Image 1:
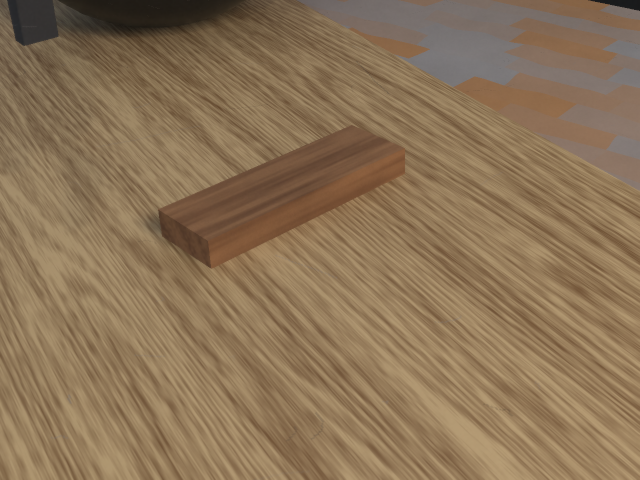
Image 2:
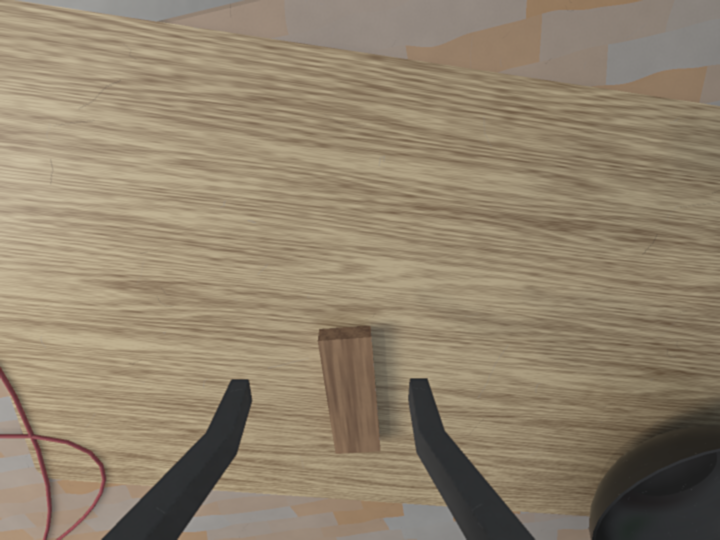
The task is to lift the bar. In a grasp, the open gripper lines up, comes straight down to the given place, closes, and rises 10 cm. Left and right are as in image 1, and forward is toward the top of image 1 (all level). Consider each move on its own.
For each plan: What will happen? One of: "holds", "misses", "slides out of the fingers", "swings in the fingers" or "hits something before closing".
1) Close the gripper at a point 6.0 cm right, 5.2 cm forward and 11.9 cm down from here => holds
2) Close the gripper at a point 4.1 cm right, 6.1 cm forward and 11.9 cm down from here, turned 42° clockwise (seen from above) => slides out of the fingers
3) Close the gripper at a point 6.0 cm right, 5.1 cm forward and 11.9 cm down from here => holds
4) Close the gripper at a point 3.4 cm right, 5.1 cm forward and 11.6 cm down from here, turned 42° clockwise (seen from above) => slides out of the fingers
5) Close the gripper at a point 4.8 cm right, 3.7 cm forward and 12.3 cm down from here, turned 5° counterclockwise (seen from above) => holds
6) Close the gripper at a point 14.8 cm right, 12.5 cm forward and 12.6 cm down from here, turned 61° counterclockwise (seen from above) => hits something before closing
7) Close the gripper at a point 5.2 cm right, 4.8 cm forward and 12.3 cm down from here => holds
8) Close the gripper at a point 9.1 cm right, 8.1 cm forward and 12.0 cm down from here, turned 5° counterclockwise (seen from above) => holds
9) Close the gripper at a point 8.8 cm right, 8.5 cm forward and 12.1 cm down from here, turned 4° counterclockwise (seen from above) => holds
